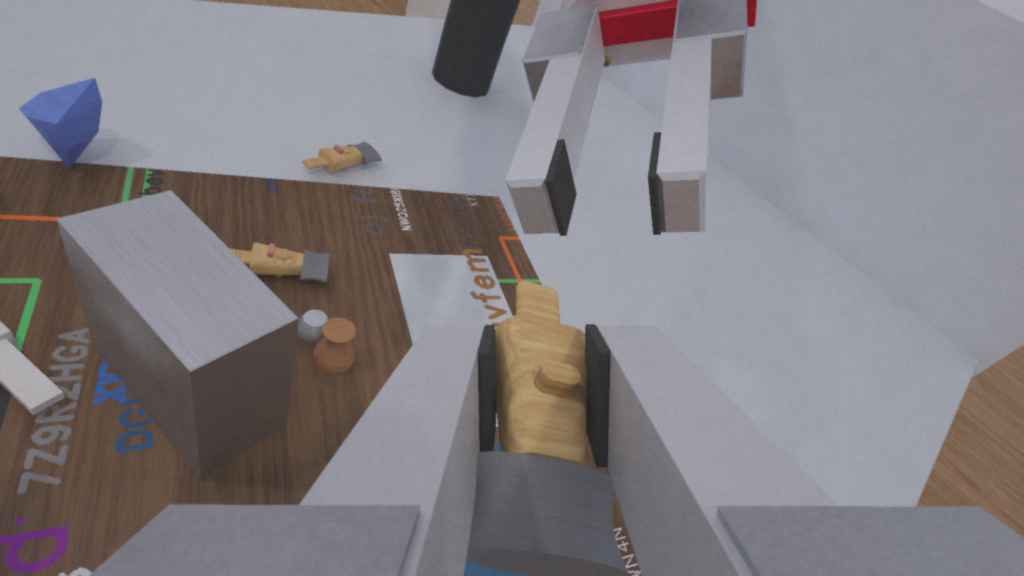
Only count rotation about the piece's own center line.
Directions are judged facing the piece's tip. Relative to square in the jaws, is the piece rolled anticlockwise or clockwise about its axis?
anticlockwise

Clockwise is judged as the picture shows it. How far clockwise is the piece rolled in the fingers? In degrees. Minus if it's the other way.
20

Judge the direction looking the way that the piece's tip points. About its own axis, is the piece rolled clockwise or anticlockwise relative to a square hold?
clockwise

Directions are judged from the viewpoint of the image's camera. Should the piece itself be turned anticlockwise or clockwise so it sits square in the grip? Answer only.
anticlockwise
